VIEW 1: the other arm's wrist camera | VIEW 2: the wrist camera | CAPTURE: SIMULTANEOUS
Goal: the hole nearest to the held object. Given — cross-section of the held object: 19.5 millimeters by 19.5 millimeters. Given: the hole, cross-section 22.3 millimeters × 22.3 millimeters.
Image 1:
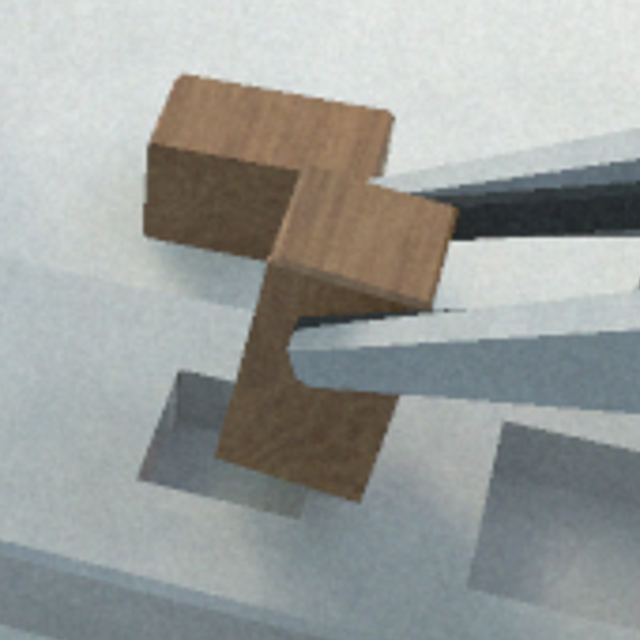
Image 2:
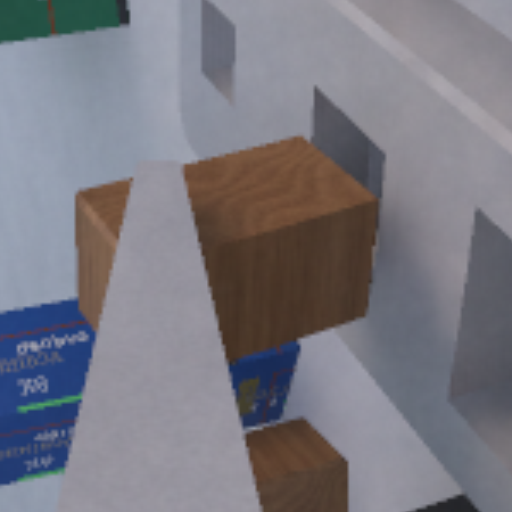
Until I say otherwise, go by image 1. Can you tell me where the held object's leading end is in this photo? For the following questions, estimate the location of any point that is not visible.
(301, 433)
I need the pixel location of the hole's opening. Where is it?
(237, 441)
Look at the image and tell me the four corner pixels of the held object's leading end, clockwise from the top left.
(252, 368), (380, 407), (353, 501), (220, 459)
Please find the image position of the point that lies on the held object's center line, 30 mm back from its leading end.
(354, 268)
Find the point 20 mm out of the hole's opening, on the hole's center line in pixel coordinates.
(250, 334)
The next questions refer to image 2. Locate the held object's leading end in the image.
(338, 223)
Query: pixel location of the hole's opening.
(343, 183)
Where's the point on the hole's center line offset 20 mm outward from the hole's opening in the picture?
(218, 209)
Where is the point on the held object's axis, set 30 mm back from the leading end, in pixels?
(146, 279)
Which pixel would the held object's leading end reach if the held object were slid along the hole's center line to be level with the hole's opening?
(370, 216)
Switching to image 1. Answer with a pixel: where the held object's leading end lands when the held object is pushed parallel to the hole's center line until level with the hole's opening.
(297, 459)
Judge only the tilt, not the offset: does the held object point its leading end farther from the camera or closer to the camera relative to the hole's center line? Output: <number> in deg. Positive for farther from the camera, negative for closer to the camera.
0.7
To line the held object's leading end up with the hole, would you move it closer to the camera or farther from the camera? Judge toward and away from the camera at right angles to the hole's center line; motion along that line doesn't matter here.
farther
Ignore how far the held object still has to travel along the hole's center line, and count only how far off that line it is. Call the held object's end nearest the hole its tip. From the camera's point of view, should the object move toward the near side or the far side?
Toward the far side.
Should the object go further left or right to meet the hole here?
left
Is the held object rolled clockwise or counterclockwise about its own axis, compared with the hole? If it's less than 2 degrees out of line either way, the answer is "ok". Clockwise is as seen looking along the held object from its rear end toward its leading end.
ok
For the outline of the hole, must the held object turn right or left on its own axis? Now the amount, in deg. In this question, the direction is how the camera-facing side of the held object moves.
0.0 degrees
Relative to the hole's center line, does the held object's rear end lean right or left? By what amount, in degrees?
right, 6.0 degrees
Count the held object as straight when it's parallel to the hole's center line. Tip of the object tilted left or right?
Left
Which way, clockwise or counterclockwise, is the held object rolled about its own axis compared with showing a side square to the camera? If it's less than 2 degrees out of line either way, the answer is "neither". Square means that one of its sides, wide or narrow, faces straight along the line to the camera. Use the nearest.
neither
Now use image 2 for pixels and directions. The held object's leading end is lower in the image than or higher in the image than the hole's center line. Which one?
lower
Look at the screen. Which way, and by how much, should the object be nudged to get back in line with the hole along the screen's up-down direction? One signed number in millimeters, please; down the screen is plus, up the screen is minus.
-6 mm
